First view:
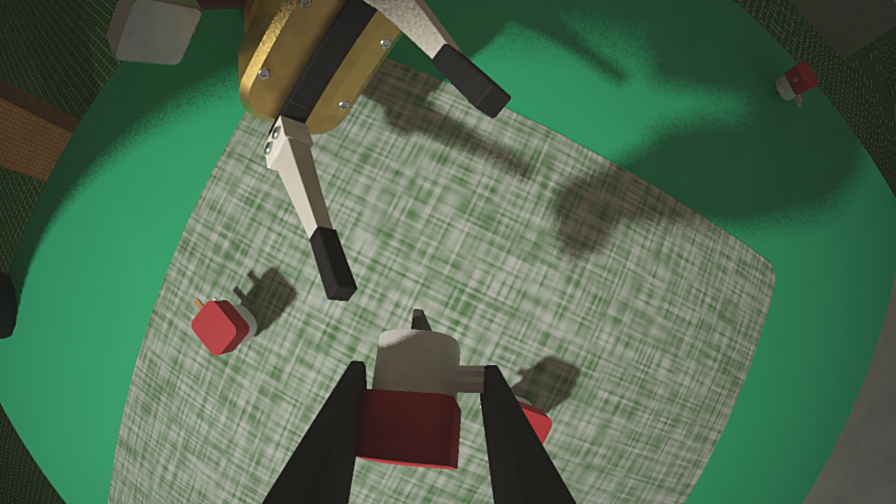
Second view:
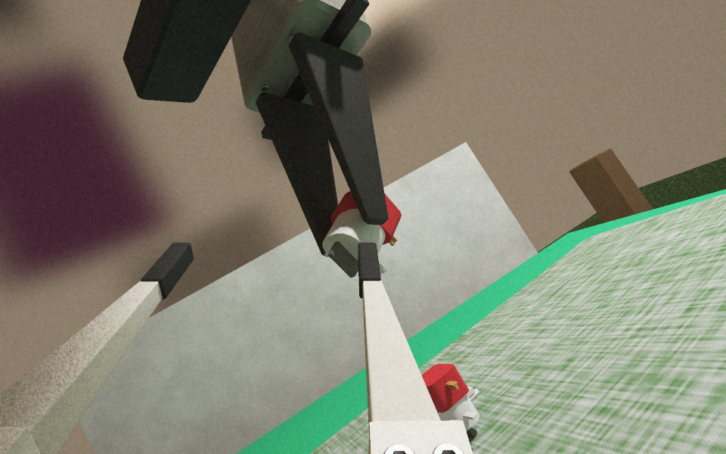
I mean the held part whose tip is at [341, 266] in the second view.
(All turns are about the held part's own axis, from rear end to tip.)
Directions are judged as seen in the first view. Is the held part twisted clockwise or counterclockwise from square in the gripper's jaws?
counterclockwise

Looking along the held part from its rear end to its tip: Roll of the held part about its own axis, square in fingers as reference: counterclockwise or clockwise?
counterclockwise
